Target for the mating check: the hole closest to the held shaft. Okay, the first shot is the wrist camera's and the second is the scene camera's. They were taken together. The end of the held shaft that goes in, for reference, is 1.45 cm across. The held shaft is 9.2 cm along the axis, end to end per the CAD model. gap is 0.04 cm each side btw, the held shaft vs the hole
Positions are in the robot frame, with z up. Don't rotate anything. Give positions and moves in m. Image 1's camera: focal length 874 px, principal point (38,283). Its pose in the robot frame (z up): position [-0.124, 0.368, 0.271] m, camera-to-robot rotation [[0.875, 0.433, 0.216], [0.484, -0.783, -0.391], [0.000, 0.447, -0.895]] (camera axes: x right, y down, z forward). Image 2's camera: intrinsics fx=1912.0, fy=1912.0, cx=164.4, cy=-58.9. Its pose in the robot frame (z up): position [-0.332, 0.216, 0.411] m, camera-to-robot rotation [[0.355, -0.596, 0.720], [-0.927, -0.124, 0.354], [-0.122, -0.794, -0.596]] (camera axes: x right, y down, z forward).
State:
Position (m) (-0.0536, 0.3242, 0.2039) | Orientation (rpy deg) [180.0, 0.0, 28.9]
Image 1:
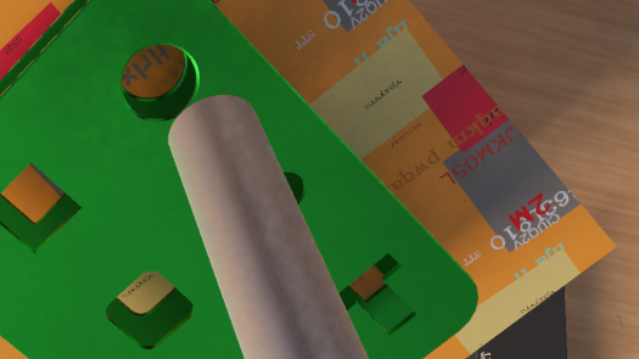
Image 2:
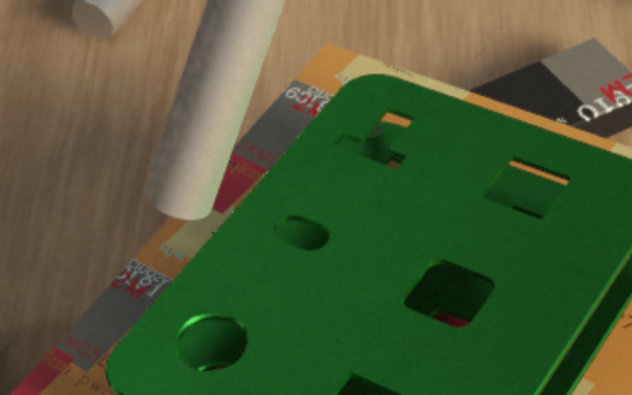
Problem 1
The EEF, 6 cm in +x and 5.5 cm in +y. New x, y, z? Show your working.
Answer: Now at (-0.0536, 0.3242, 0.2039)
Move by (0.0600, 0.0550, 0.0000)
x: -0.0536 + 0.0600 = 0.0064
y: 0.3242 + 0.0550 = 0.3792
z: 0.2039 + 0.0000 = 0.2039
Answer: (0.0064, 0.3792, 0.2039)
